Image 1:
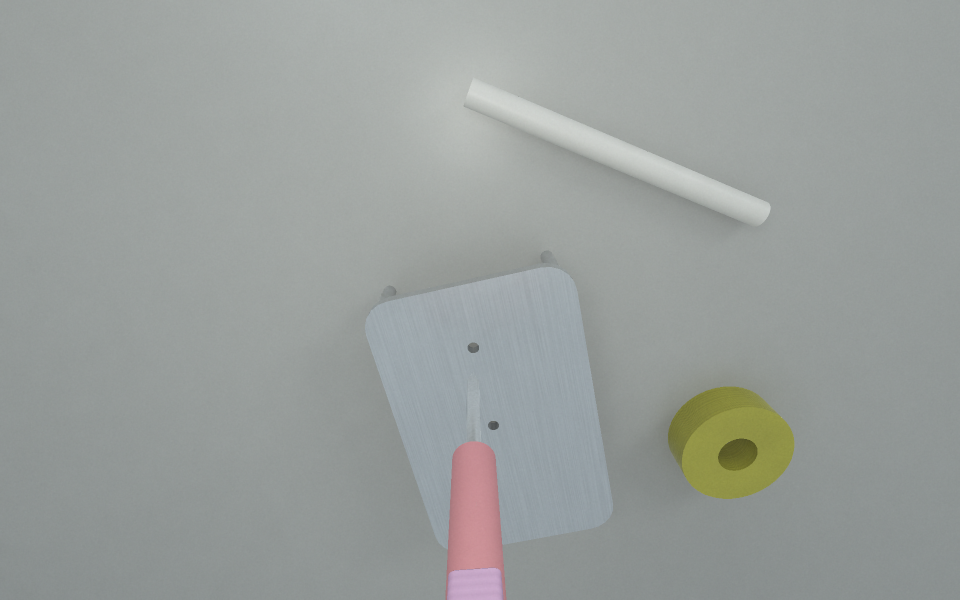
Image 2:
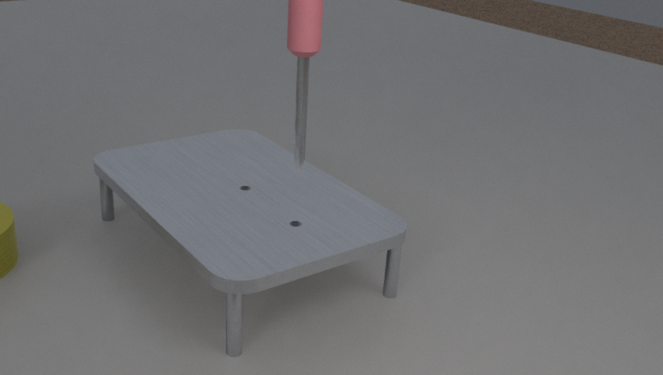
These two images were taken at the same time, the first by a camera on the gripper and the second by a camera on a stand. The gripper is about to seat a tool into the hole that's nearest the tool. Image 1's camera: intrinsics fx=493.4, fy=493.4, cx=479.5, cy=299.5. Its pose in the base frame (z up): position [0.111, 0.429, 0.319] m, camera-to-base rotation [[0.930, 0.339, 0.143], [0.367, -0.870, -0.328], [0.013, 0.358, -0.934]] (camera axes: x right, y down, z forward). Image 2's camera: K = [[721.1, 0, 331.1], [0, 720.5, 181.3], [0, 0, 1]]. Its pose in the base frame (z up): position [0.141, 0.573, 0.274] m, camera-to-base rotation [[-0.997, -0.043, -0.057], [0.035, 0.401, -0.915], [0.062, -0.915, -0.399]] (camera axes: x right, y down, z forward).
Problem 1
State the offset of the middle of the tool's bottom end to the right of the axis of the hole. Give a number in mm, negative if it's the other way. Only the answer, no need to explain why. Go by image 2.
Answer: 0.2
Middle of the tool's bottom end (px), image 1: [472, 373]
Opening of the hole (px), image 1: [473, 347]
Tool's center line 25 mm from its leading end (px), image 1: [473, 419]
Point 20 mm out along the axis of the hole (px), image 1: [473, 376]
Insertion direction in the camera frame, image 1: [-0.01, -0.36, 0.93]
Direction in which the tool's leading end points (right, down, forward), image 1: [-0.02, -0.35, 0.94]
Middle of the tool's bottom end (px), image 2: [298, 174]
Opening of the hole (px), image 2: [295, 223]
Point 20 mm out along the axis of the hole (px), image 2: [298, 168]
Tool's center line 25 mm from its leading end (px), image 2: [301, 100]
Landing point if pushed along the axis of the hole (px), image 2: [296, 223]
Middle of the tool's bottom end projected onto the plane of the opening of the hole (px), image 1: [472, 347]
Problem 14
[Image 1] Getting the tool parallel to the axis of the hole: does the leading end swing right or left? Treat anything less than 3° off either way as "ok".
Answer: ok
